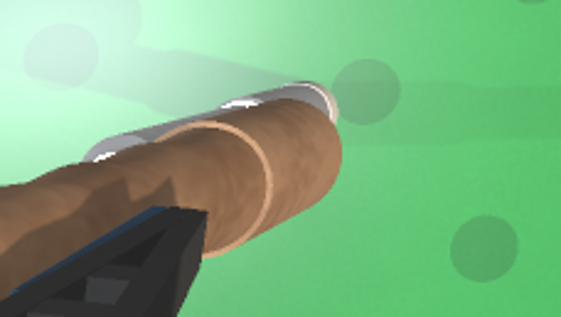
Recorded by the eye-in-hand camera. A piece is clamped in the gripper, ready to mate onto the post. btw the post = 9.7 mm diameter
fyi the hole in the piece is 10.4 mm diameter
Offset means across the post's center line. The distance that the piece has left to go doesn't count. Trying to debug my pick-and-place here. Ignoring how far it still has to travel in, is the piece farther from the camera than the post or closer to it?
Closer

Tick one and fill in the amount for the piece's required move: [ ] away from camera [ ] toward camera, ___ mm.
Away from camera, 20 mm

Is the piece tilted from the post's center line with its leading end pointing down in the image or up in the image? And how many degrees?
0°

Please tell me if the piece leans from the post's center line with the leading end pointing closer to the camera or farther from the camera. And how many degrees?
Closer, 4°

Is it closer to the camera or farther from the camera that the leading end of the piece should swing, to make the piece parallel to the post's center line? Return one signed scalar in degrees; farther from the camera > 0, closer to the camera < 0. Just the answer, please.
4

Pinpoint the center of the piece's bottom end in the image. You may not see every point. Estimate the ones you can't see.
[282, 156]

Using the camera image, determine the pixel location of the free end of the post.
[111, 175]

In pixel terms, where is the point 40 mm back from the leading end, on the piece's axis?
[75, 241]

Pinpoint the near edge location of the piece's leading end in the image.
[340, 136]

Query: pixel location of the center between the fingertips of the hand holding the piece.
[70, 224]

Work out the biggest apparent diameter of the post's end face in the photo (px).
51 px

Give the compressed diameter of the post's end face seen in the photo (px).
45 px

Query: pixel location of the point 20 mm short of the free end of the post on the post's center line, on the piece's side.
[5, 210]

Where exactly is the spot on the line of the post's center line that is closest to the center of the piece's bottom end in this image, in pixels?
[108, 176]

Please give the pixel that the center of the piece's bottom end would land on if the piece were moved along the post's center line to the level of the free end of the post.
[284, 156]

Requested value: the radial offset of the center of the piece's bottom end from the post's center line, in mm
20 mm
